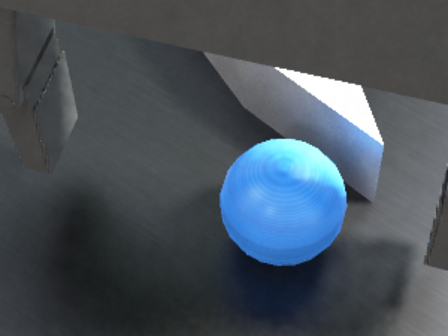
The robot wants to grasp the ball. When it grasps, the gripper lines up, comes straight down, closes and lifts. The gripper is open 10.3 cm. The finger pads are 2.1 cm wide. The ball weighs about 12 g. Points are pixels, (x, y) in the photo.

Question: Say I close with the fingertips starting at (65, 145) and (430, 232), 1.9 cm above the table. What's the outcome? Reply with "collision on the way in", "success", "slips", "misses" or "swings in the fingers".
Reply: success
